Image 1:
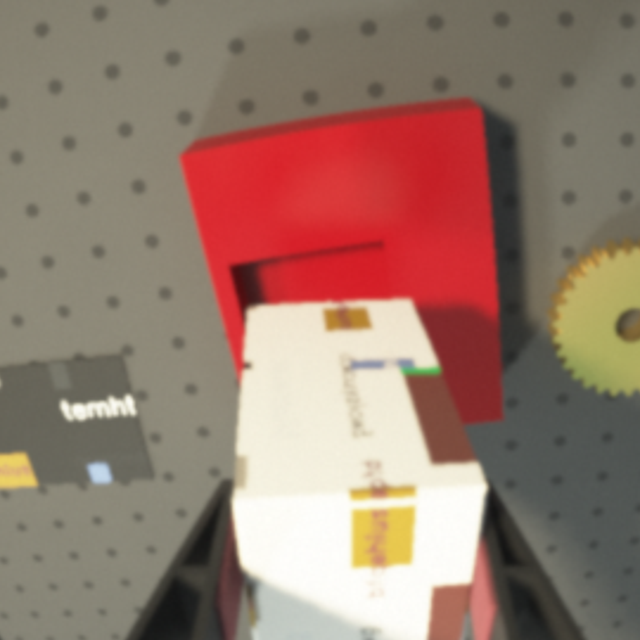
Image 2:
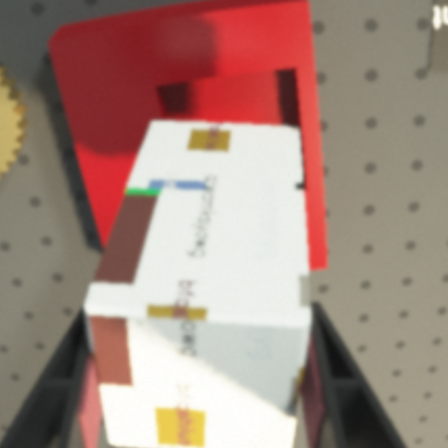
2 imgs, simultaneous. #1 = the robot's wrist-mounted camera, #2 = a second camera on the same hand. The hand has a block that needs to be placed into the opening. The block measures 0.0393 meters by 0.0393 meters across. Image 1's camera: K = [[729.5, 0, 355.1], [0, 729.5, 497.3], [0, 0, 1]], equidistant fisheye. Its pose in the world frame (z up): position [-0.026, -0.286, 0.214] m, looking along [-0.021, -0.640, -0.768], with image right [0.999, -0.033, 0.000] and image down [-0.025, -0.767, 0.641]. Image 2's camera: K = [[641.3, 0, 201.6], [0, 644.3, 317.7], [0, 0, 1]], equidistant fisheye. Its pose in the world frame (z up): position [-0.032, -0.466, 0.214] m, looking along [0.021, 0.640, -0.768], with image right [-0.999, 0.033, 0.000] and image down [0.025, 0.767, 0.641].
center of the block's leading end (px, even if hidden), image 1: (331, 372)
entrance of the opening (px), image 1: (318, 321)
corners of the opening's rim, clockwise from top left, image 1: (227, 265), (383, 240), (403, 375), (261, 394)
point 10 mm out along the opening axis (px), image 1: (317, 336)
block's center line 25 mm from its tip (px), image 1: (338, 423)
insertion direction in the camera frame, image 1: [0.00, -0.64, 0.77]
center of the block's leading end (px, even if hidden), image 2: (223, 185)
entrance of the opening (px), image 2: (235, 139)
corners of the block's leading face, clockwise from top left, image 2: (156, 123), (294, 129), (284, 242), (161, 235)
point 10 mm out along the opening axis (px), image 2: (236, 152)
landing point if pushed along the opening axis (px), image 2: (221, 140)
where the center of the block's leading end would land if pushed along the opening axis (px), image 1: (334, 319)
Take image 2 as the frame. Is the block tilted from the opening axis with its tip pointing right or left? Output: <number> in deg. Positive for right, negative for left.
+6
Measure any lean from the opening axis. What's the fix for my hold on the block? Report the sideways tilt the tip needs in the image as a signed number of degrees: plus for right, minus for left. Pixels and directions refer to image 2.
-6°
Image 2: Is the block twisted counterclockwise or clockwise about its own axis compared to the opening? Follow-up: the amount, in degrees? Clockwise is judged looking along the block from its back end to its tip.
9 degrees clockwise
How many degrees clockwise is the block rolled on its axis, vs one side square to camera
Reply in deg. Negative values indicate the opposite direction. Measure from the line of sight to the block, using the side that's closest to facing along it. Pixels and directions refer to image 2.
-6
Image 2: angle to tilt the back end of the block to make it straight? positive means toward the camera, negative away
+2°
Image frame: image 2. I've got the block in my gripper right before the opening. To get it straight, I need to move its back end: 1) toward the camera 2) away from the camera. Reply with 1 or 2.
1
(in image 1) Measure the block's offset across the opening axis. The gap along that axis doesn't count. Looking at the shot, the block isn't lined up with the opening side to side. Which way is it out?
Right
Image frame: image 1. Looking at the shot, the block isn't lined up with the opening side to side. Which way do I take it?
Left
